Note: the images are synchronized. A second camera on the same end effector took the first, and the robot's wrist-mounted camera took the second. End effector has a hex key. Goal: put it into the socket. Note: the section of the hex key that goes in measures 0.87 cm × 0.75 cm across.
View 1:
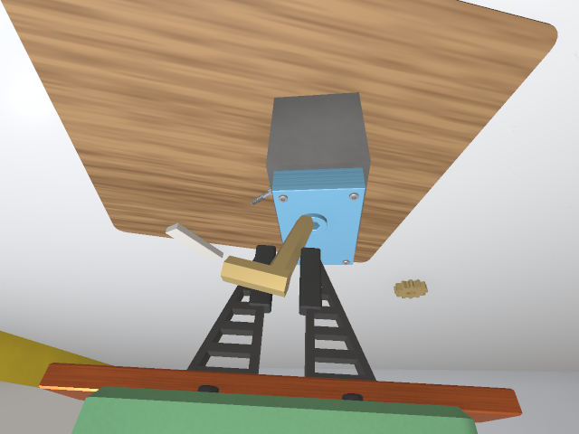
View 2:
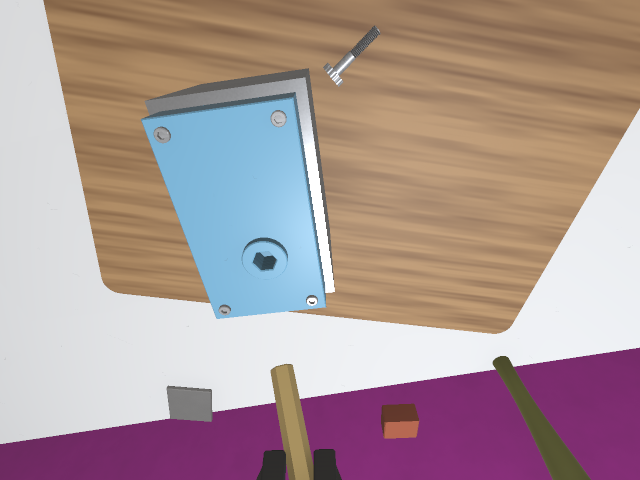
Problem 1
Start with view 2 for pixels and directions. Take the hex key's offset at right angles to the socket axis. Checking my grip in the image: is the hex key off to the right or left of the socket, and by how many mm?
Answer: Right, 12.8 mm
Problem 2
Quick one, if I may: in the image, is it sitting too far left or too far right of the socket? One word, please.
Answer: right
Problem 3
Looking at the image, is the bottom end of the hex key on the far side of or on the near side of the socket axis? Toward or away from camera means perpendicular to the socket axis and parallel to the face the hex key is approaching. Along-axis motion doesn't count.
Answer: Far side
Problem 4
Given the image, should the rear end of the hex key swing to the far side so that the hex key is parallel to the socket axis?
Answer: No
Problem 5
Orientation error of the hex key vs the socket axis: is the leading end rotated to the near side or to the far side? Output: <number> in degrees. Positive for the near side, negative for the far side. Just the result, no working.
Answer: 28
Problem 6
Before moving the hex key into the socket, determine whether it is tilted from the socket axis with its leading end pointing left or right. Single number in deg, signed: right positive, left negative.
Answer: -19
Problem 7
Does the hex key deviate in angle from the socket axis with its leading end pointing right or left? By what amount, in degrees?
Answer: 19 deg left
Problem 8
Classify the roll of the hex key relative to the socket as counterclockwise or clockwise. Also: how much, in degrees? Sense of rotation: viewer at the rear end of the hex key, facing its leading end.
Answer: 7 deg clockwise
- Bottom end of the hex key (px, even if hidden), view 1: (305, 222)
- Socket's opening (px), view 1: (312, 226)
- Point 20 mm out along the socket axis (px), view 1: (312, 255)
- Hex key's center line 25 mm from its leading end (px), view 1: (292, 247)
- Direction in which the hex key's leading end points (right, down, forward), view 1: [0.25, -0.37, 0.89]
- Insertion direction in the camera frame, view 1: [0.04, -0.81, 0.59]
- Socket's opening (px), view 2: (264, 261)
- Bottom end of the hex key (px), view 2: (281, 366)
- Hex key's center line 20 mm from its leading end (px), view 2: (292, 424)
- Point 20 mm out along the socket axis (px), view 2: (256, 294)
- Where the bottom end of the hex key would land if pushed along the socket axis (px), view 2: (285, 325)
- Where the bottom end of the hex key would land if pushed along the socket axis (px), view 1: (306, 188)
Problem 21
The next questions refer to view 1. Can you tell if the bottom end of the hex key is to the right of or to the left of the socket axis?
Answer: Left
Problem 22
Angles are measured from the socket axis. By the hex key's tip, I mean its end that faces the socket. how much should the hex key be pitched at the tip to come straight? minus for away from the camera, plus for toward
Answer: +32°
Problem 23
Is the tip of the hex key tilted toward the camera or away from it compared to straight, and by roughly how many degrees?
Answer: Away from the camera, 32°
